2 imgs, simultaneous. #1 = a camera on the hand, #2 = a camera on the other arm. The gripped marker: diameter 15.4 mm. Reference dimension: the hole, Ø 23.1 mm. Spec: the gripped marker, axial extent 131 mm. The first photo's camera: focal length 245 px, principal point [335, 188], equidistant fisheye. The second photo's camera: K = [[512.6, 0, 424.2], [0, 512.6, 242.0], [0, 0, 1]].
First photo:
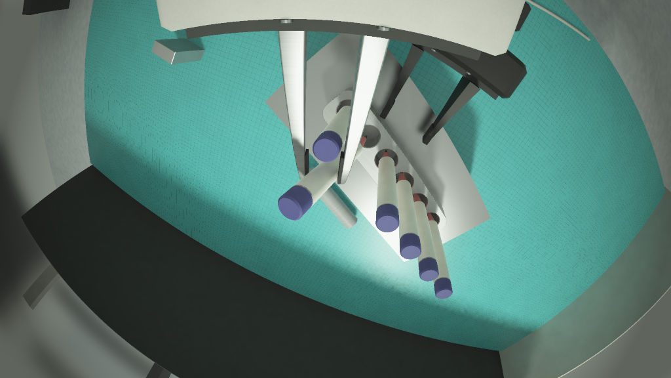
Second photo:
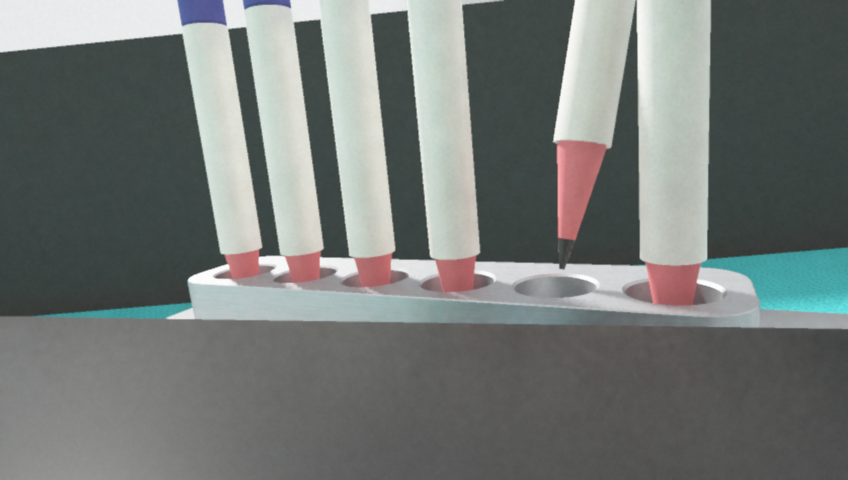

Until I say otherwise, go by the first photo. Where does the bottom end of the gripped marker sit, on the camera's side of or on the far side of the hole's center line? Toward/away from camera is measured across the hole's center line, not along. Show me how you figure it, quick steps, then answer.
The first photo: leading end at [366, 136], hole at [368, 136]
The second photo: leading end at [561, 269], hole at [554, 284]
Let g be the gap along the axis, d the offset away from the first photo's camera, and s the offset to the right in the first photo
s ≈ -1.6 mm
In the first photo it looks 0.0 mm out along the axis: 0.3 g + 0.95 d + 0.01 s = 0.0
In the second photo it looks 4.3 mm out along the axis: 0.96 g + 0.25 d - 0.14 s = 4.3
Solving: g = 4.6 mm, d = -1.4 mm
Answer: camera's side

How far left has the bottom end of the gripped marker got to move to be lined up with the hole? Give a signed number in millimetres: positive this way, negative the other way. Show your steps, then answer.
Leading end at [366, 136], hole at [368, 136]
Gap along the axis ≈ 4.7 mm
Pushed straight in, it lands at [366, 134]
Its miss has a component of 1.7 px left
Scale that way ≈ 1.03 px/mm
Offset = 1.7 / 1.03 = 1.7 mm
Answer: -1.7

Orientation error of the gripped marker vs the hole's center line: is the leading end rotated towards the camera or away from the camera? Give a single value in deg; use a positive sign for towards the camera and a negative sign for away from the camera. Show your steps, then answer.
Leading end at [366, 136]
50 mm back along its center line: [346, 154]
If it were straight, that would be at [362, 155]
The difference has a component of 2.3 px away from the camera
At about 1.2 px/mm, that's 2.3 / 1.2 = 1.9 mm
Its rear end leans asin(1.9 / 50) = 2° that way, so its leading end points towards the camera
Answer: 2
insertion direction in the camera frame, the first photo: [0.17, -0.49, 0.85]
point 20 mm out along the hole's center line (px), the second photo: [551, 216]
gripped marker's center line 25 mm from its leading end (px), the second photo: [575, 181]
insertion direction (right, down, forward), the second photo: [0.09, 0.98, 0.19]
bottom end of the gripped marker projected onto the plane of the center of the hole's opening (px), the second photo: [562, 285]

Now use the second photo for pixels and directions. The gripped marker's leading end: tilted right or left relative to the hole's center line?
left

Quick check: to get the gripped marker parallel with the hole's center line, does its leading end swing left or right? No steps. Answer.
right
